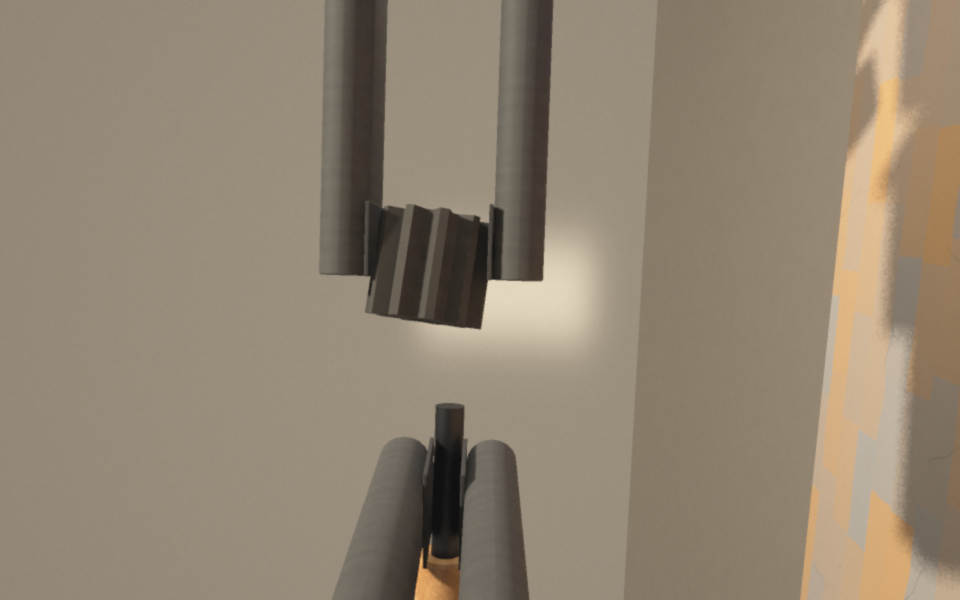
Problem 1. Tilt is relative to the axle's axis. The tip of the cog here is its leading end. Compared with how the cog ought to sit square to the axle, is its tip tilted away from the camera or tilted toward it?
Toward it
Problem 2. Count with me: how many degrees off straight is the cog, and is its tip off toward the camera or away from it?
6.0 degrees, toward the camera.
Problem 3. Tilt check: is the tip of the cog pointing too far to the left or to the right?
left
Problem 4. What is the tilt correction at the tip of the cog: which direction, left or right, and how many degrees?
Right, 6.6°
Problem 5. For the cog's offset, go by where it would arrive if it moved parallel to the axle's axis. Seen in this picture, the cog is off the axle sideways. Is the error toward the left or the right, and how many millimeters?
Toward the left, 6 mm
